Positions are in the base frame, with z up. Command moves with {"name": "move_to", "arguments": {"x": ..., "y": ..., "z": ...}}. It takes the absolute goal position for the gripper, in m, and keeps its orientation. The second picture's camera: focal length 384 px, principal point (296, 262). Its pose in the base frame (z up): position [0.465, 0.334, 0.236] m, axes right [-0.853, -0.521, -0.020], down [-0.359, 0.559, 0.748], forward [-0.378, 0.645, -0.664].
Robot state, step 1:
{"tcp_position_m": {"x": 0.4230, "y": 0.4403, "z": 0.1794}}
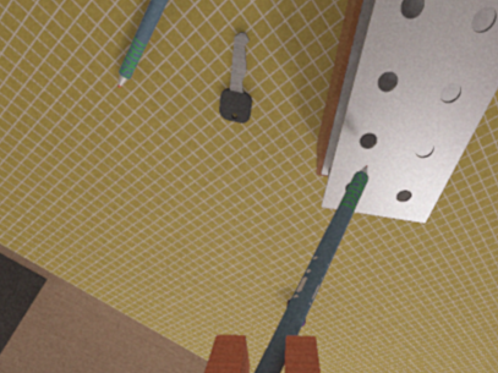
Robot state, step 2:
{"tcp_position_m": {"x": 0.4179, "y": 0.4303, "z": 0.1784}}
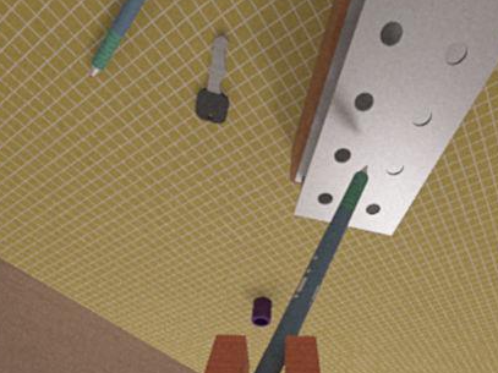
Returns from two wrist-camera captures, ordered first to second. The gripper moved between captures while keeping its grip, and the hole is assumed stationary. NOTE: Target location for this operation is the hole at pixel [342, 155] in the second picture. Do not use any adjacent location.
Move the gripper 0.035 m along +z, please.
{"name": "move_to", "arguments": {"x": 0.4179, "y": 0.4303, "z": 0.2134}}
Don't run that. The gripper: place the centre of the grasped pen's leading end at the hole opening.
{"name": "move_to", "arguments": {"x": 0.4262, "y": 0.4372, "z": 0.1679}}
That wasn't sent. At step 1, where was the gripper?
{"x": 0.4230, "y": 0.4403, "z": 0.1794}
